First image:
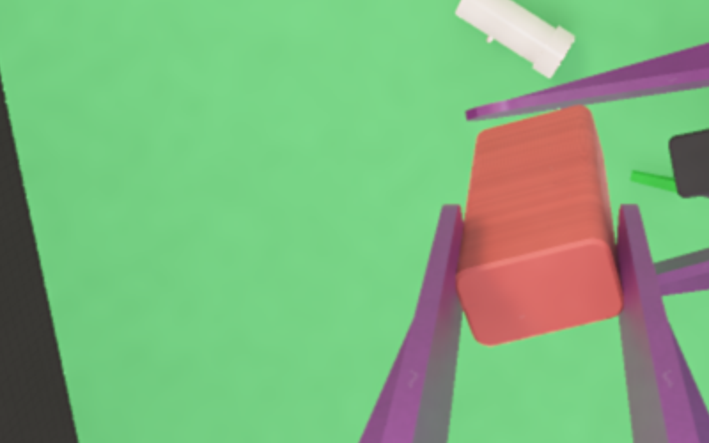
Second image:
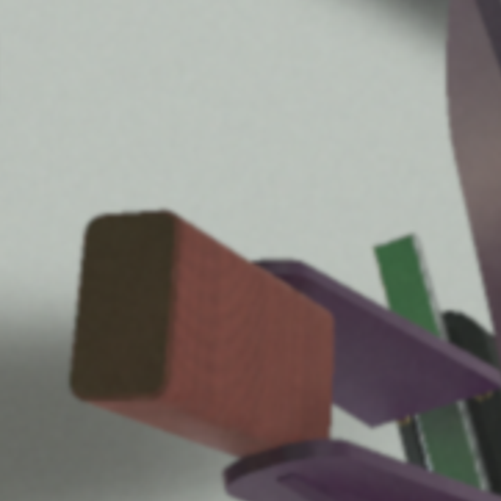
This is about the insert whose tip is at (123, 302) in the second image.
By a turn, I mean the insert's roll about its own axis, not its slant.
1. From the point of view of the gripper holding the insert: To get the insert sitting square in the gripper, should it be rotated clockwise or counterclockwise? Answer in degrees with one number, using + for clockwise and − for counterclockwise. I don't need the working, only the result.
16
